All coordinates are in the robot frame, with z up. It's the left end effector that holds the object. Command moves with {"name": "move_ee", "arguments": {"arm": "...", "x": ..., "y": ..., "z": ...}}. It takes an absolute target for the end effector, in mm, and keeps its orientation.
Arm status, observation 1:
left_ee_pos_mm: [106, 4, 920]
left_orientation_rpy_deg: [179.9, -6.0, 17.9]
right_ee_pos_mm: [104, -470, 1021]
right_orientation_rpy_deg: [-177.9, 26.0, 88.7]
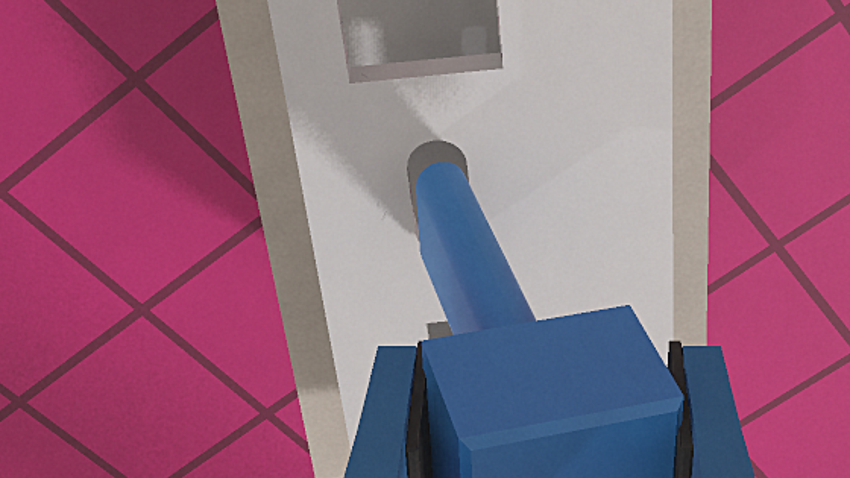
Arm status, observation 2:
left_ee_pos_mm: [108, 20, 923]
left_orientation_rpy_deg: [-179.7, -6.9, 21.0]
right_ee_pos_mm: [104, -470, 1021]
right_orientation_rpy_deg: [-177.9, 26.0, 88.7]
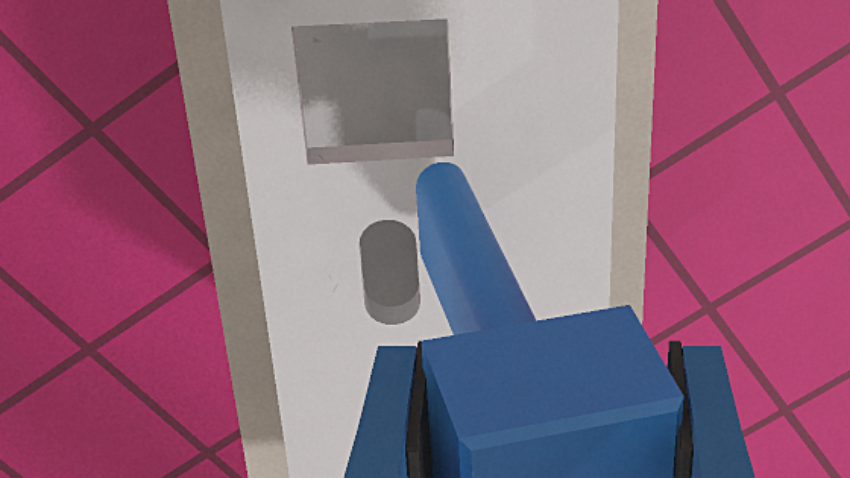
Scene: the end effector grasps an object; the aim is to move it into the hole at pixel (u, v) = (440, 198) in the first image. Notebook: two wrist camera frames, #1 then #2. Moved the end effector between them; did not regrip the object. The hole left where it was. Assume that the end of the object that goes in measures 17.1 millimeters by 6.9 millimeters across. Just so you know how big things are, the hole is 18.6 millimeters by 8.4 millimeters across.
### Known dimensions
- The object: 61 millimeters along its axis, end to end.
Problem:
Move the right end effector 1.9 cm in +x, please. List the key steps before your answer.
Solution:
Now at [104, -470, 1021]
Move by [19, 0, 0]
x: 104 + 19 = 123
y: -470 + 0 = -470
z: 1021 + 0 = 1021
Final answer: {"name": "move_ee", "arguments": {"arm": "right", "x": 123, "y": -470, "z": 1021}}
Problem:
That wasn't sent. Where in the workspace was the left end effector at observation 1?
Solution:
[106, 4, 920]
